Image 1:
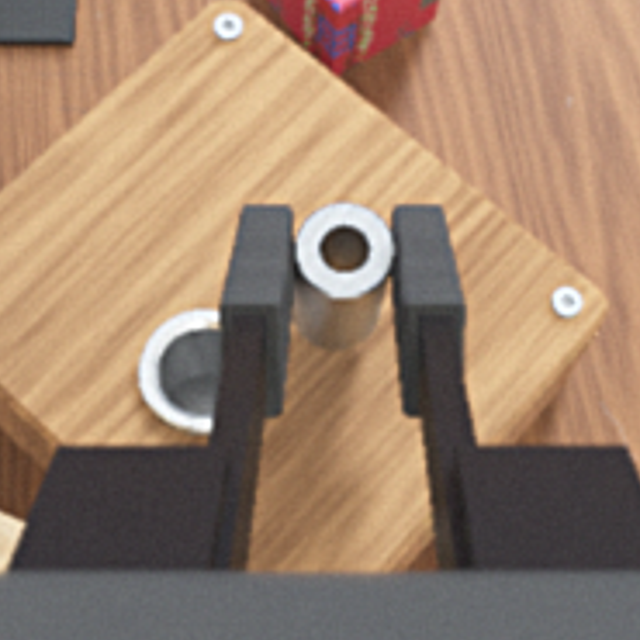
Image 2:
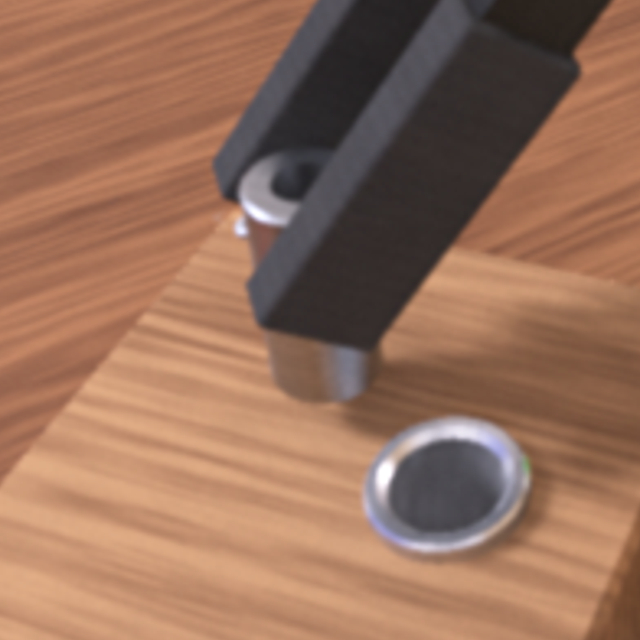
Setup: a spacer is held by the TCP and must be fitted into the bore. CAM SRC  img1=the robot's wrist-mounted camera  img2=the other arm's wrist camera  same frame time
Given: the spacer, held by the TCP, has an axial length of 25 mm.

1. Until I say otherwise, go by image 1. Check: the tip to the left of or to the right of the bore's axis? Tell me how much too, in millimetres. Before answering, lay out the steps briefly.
Tip at [335, 307], bore at [202, 368]
Gap along the axis ≈ 3.4 mm
Pushed straight in, it lands at [334, 316]
Its miss has a component of 127.9 px to the right
Scale that way ≈ 7.47 px/mm
Offset = 127.9 / 7.47 = 17.1 mm
=> Right, 17.1 mm

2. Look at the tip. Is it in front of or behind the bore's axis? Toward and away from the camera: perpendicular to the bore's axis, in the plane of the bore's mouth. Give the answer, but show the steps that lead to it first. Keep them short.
Image 1: tip at [335, 307], bore at [202, 368]
Image 2: tip at [327, 362], bore at [445, 478]
Let g be the gap along the axis, d the offset away from image 1's camera, and s the offset to the right in image 1
s ≈ 17.1 mm
In image 1 it looks 6.9 mm out along the axis: 0.32 g + 0.94 d - 0.12 s = 6.9
In image 2 it looks 14.7 mm out along the axis: 0.64 g - 0.07 d + 0.77 s = 14.7
Solving: g = 3.3 mm, d = 8.4 mm
=> Behind

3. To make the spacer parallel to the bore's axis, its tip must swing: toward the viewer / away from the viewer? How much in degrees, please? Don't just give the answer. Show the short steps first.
If it were straight, the spacer would be seen about 21° from end-on
It's seen about 16° from end-on
Its top leans 21 - 16 = 5° toward the viewer, so its tip points away from the viewer
=> Toward, 5°
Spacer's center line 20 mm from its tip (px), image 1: [342, 261]
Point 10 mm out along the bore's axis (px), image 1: [201, 343]
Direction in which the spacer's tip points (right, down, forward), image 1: [-0.05, 0.35, 0.94]
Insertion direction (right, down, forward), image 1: [-0.06, 0.42, 0.90]
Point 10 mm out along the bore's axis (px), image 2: [432, 412]
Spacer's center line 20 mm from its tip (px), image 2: [307, 221]
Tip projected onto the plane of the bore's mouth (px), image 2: [332, 384]
